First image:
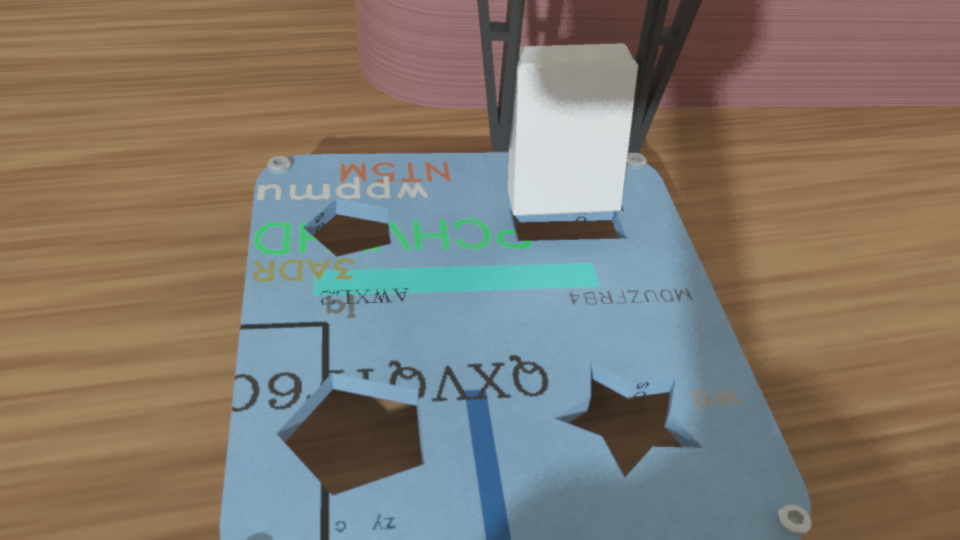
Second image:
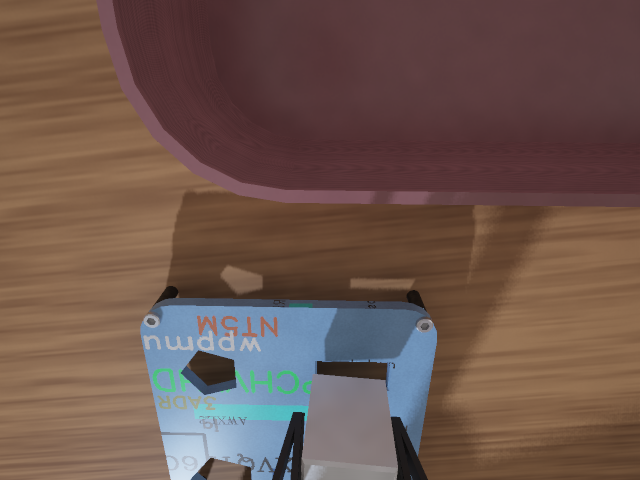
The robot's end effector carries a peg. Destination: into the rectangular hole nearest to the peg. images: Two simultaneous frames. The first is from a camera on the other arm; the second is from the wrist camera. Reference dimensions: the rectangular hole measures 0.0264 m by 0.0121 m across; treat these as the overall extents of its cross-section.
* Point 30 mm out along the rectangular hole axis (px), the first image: (588, 115)
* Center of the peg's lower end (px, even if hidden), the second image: (347, 388)

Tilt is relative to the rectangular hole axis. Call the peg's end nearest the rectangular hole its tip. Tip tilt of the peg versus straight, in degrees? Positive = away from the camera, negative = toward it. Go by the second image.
+6.8°

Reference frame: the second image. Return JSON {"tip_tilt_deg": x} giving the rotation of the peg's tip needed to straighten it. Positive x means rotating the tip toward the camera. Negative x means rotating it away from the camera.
{"tip_tilt_deg": 6.8}
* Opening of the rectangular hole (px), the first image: (568, 221)
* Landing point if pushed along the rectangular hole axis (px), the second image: (346, 376)
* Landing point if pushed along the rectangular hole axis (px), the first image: (559, 222)
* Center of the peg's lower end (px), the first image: (563, 203)

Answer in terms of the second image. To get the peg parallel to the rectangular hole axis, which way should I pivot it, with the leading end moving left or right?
Left
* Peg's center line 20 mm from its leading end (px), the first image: (568, 126)

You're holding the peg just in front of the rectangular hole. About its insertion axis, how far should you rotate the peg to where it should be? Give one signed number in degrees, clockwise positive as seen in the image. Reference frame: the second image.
-2.1°

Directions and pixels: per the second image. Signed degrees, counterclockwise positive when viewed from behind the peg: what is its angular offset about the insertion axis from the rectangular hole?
-2.1
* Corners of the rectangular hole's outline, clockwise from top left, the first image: (510, 207), (615, 205), (627, 236), (518, 239)
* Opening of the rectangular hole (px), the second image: (352, 376)
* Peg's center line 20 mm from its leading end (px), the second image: (347, 431)
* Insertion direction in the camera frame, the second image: [0.01, -0.40, 0.92]
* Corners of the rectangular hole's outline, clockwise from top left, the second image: (316, 362), (390, 363), (387, 389), (316, 388)
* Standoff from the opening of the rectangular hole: 5.8 mm
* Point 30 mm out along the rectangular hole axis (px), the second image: (359, 449)
